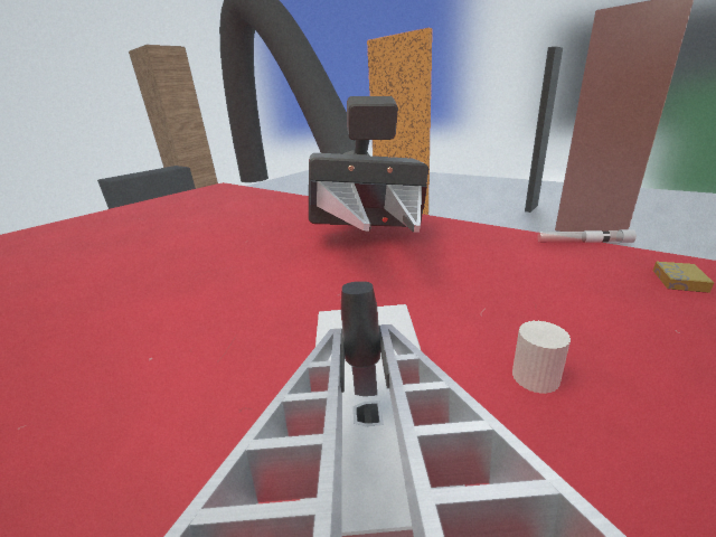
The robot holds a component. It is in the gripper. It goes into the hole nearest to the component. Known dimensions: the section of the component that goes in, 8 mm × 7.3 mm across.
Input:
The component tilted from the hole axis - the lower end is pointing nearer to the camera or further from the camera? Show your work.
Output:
Lower end at (365, 388)
30 mm back along its center line: (358, 305)
If it were straight, that would be at (359, 311)
The difference has a component of 7.1 px further from the camera
At about 1.83 px/mm, that's 7.1 / 1.83 = 3.9 mm
Its back end leans asin(3.9 / 30) = 7° that way, so its lower end points nearer to the camera
So: nearer
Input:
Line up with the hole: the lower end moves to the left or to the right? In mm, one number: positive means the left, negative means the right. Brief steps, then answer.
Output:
Lower end at (365, 388), hole at (367, 413)
Gap along the axis ≈ 11.3 mm
Pushed straight in, it lands at (367, 413)
Its miss has a component of 0.0 px to the left
Scale that way ≈ 2.93 px/mm
Offset = 0.0 / 2.93 = 0.0 mm
So: 0.0
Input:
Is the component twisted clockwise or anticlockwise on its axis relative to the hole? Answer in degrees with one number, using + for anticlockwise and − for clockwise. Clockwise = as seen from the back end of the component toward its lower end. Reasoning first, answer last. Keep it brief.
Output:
Across its lower end, its midline runs from (354, 389) to (376, 387)
Matched to the hole, that would run from (354, 389) to (376, 387)
So it's rolled about 0°
So: 0
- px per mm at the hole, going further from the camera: 2.4
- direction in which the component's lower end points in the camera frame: [0.08, 0.95, 0.32]
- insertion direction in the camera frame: [0.07, 0.90, 0.44]
